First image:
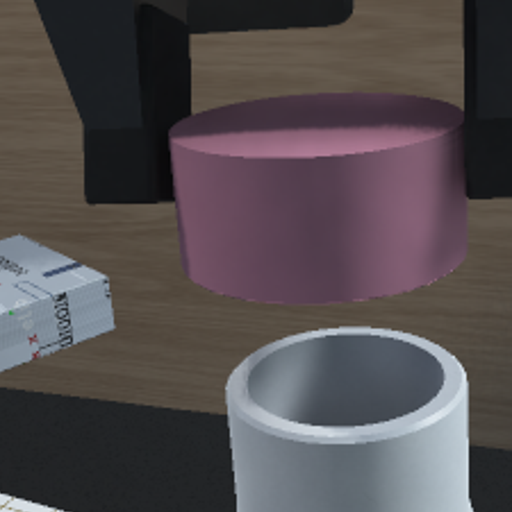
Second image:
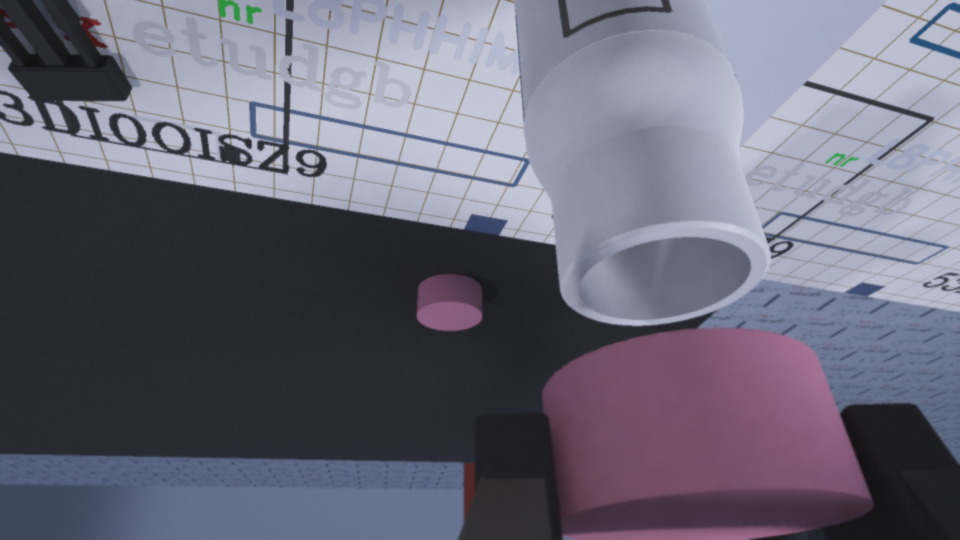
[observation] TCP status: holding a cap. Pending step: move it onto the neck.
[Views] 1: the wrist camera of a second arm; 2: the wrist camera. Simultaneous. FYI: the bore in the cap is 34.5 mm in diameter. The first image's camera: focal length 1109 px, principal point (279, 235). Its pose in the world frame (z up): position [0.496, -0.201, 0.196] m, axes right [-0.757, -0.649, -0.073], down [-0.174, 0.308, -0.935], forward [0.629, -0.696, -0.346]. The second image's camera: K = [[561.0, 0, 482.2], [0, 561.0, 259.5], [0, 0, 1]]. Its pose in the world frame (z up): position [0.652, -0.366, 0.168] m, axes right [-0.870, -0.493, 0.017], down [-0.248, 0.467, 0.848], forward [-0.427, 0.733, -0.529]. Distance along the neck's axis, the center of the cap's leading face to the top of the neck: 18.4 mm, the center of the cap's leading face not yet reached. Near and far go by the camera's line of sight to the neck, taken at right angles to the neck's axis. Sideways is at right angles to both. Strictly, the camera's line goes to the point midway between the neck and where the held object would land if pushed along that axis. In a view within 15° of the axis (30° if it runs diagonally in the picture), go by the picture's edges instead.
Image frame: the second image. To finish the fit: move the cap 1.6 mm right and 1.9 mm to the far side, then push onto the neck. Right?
Not yet. Tilt the cap's back end 2° to the far side, pivoting on its leading end. Then make that move, and guide it straight on.
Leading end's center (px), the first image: (323, 252)
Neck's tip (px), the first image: (345, 376)
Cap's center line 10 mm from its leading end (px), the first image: (319, 182)
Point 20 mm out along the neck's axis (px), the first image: (337, 245)
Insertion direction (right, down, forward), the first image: [0.07, 0.94, 0.35]
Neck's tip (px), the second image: (662, 283)
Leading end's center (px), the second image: (673, 387)
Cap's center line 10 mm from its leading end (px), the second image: (687, 455)
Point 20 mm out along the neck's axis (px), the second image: (687, 400)
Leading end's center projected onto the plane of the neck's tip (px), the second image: (651, 280)
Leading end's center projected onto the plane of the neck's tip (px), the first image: (331, 372)
